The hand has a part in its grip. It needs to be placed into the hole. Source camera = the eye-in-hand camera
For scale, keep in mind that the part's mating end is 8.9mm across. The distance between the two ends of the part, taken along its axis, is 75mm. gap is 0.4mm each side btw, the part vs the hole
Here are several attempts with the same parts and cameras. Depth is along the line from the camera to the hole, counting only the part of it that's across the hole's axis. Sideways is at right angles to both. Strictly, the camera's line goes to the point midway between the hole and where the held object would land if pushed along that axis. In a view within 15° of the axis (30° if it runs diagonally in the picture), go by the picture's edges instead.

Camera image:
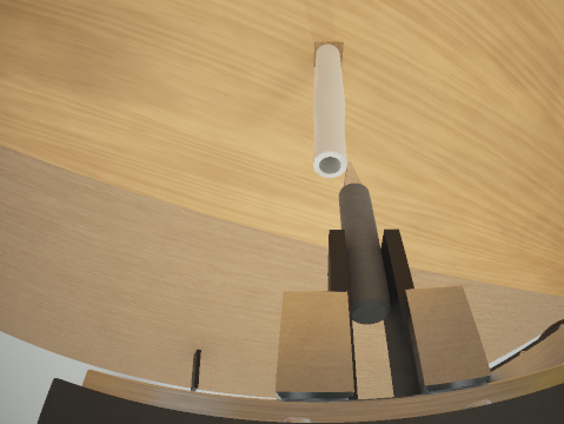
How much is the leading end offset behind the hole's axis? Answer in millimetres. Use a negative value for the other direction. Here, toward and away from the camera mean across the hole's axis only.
-2.3
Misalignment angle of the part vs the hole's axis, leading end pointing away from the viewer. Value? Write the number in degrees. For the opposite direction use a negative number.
8
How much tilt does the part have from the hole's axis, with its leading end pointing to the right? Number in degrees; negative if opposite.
-2
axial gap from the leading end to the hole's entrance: 1.7 mm

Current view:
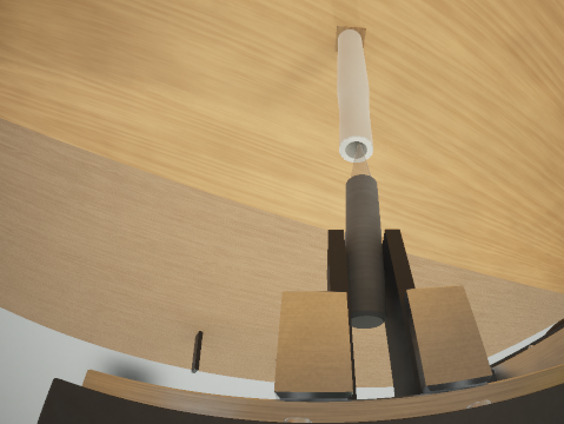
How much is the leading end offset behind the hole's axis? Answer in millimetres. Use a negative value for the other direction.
-5.9
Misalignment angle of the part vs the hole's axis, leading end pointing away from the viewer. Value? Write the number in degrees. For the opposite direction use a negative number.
0
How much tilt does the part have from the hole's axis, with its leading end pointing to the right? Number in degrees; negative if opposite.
0
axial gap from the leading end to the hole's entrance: 4.4 mm

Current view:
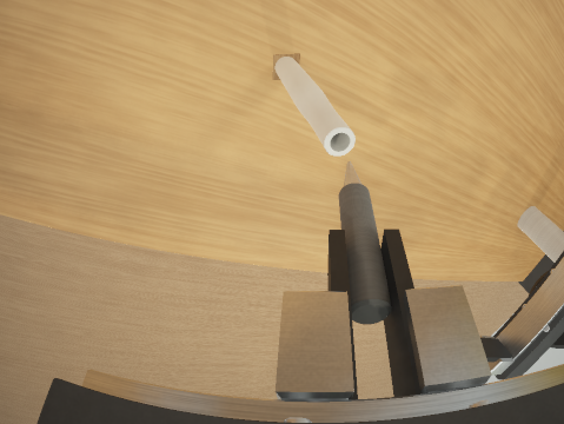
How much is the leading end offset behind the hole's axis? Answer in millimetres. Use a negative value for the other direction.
2.7
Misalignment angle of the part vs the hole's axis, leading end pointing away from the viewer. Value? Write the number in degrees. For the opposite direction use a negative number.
8
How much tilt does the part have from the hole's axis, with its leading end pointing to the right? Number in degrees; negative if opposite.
13
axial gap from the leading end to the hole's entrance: 13.2 mm

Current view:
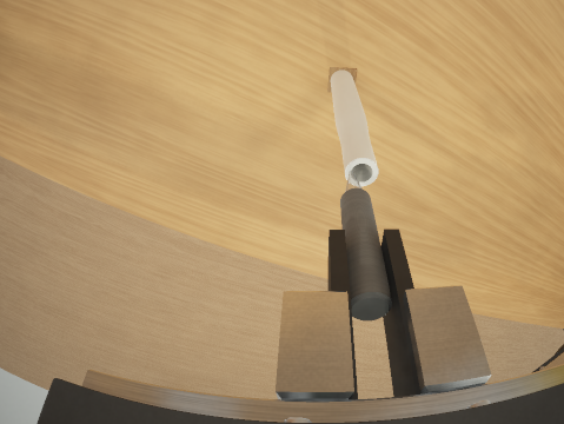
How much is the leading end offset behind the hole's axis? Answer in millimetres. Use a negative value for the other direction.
-1.5
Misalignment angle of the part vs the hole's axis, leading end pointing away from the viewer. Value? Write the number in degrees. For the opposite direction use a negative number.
5
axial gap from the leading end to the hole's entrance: 0.2 mm

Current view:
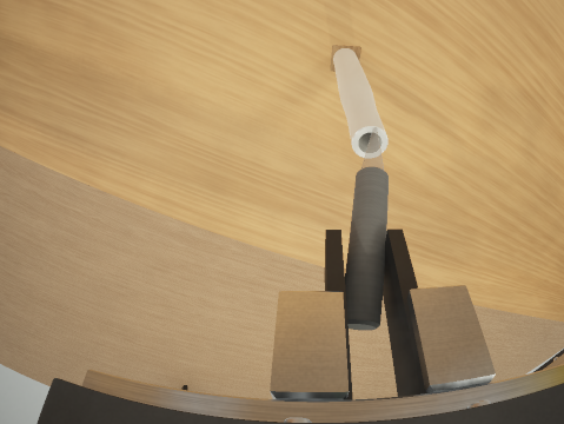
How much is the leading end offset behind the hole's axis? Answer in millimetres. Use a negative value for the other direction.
-6.1
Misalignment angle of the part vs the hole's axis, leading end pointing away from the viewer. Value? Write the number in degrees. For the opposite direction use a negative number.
-16
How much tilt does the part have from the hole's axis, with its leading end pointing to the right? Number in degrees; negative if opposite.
15
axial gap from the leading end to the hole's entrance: 0.9 mm

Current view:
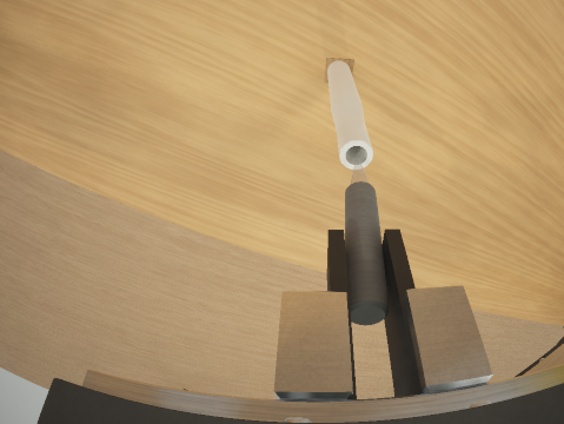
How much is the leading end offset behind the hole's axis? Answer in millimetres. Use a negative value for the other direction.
0.0
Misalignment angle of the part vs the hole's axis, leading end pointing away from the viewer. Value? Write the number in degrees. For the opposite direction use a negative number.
-1
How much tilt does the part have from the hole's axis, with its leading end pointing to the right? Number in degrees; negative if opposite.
4
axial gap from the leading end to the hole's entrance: 4.1 mm

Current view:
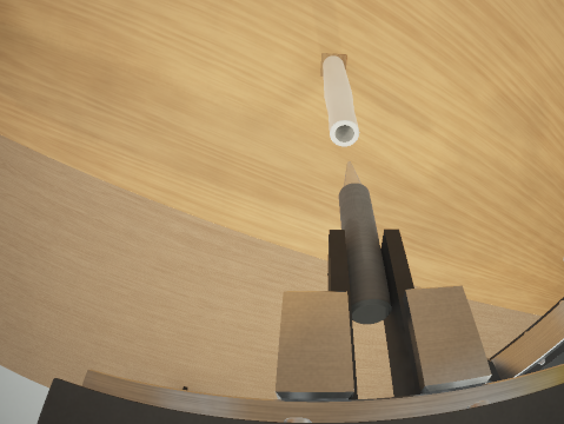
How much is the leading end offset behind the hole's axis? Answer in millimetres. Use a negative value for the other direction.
0.0
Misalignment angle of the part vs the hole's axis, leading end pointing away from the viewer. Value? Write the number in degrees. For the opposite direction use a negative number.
0
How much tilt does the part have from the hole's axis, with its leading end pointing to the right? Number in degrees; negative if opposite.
0
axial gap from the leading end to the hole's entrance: 28.6 mm

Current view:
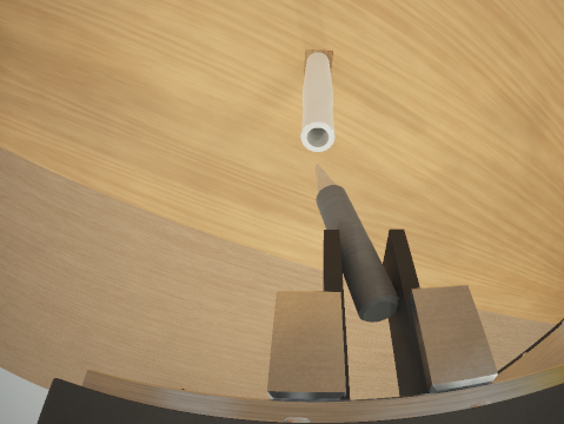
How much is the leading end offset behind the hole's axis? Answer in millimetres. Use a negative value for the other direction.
8.5
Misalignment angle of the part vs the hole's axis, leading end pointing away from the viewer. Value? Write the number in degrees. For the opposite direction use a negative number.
1
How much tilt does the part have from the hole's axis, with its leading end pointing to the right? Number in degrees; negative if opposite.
-13
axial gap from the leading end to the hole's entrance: 10.3 mm
